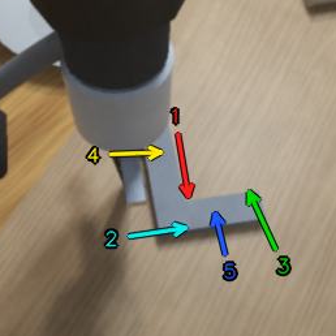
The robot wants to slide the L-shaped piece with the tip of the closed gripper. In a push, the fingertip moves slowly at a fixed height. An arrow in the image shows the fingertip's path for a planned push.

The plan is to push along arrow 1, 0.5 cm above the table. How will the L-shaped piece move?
It slides along with almost no turn.
